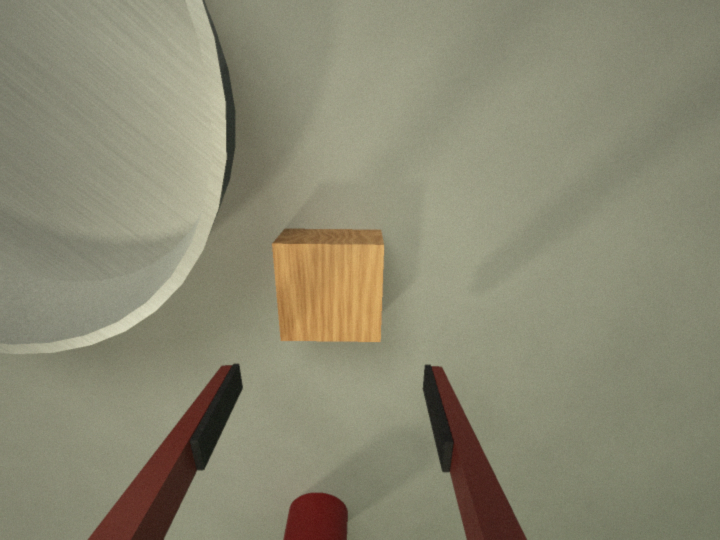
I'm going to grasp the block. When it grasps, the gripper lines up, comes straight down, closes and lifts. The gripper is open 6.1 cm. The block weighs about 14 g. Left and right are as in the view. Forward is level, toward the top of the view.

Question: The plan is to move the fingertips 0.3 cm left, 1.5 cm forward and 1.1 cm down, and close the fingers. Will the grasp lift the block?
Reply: Yes.

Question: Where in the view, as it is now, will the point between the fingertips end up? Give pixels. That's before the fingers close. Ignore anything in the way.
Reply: [324, 320]
